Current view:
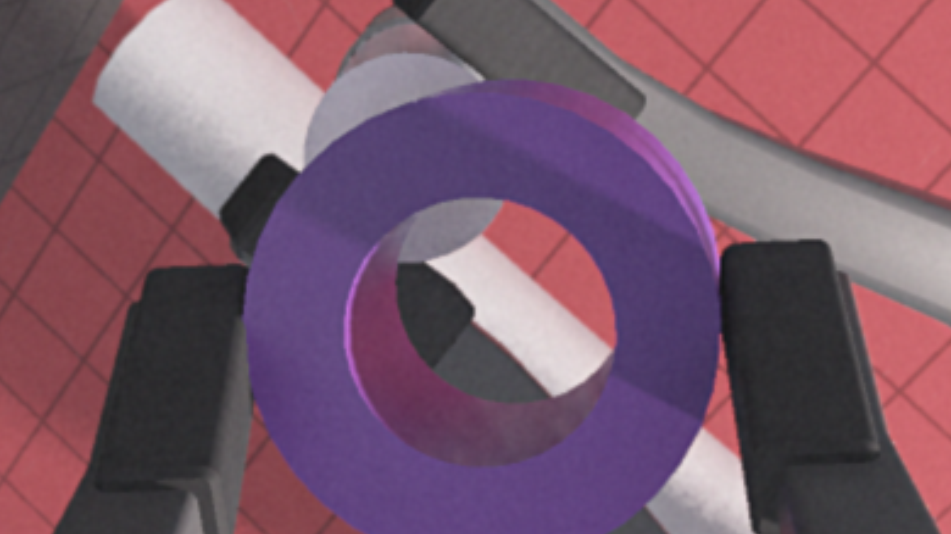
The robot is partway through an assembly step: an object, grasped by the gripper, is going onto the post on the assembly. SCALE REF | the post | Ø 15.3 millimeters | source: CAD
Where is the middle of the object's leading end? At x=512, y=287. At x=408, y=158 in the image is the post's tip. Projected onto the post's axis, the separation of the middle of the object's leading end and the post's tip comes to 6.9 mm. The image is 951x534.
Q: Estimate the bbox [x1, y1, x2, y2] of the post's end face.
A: [303, 53, 513, 262]
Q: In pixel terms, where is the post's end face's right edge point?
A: x=513, y=158
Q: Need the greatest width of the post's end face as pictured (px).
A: 210
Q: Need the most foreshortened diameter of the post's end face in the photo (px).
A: 207
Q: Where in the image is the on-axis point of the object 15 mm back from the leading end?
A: x=488, y=320
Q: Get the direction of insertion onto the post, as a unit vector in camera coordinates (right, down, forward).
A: [-0.04, -0.18, 0.98]
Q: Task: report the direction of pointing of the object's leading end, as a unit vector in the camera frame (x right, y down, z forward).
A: [0.10, -0.16, 0.98]
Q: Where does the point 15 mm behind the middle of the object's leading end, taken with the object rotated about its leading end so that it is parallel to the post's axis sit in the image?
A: x=521, y=325
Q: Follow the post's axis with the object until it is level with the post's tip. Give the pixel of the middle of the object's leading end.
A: x=508, y=273
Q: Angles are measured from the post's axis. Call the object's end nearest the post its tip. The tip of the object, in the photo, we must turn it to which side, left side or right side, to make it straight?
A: left
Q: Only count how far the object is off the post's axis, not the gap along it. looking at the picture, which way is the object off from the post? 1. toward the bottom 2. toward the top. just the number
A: 1
